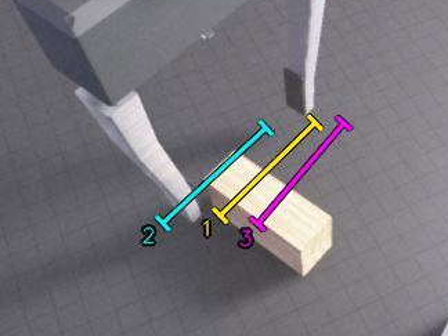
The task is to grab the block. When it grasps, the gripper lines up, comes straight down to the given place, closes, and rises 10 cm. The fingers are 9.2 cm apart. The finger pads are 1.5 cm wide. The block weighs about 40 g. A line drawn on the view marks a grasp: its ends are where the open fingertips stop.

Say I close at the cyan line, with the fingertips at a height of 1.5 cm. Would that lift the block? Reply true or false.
false
